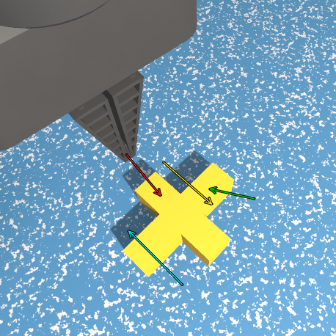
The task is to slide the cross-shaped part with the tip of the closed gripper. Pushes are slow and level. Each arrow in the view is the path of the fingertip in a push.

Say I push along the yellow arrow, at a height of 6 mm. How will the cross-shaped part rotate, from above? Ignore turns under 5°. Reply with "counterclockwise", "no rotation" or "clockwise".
clockwise
